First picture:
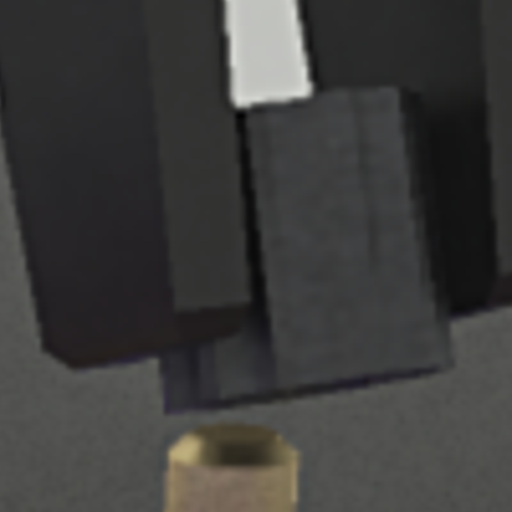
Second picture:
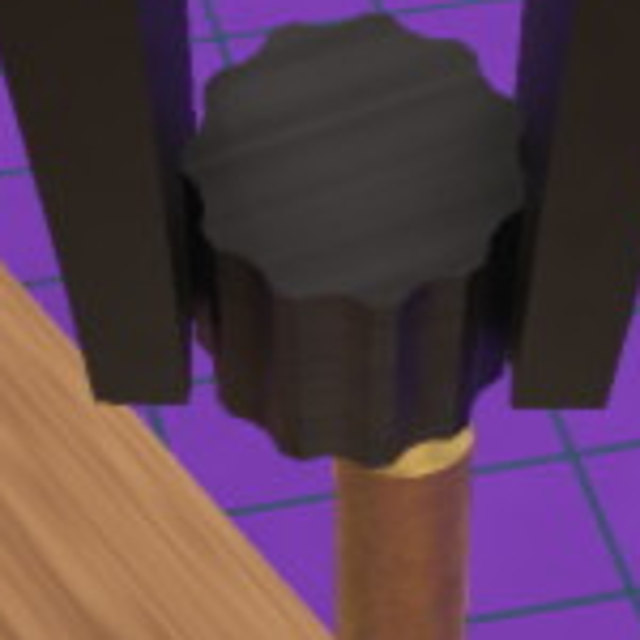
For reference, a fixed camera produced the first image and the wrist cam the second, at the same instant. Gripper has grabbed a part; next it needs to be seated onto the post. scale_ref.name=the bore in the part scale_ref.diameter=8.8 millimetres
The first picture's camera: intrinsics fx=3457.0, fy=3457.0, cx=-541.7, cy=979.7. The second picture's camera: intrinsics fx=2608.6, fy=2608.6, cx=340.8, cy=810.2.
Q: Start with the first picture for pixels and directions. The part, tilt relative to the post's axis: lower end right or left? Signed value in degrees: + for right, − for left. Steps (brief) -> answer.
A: Lower end at (306, 391)
10 mm back along its center line: (287, 238)
If it were straight, that would be at (318, 237)
The difference has a component of 30.2 px left
At about 15.82 px/mm, that's 30.2 / 15.82 = 1.9 mm
Its upper end leans asin(1.9 / 10) = 11° that way, so its lower end points right
=> 11
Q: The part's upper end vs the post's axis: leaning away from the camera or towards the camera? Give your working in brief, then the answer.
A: If it were straight, the part would be seen about 78° from end-on
It's seen about 93° from end-on
Its upper end leans 93 - 78 = 15° away from the camera, so its lower end points towards the camera
=> away
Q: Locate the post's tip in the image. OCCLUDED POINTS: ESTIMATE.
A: (235, 432)
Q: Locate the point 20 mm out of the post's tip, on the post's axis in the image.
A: (256, 126)
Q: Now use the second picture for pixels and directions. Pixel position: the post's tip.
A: (403, 410)
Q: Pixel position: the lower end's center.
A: (353, 331)
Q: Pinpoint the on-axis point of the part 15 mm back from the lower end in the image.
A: (356, 185)
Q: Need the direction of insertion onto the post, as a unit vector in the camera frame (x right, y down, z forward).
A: [0.01, 0.64, 0.77]
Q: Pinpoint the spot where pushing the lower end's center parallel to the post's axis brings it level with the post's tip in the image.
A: (354, 372)
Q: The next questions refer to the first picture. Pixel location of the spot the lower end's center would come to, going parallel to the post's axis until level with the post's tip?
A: (303, 439)
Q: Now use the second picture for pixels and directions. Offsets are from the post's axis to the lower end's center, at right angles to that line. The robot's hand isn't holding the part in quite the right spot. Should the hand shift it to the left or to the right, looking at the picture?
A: It should shift it to the right.
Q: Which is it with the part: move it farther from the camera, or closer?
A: Move it closer to the camera, 3.4 mm.
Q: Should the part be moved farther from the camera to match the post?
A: No
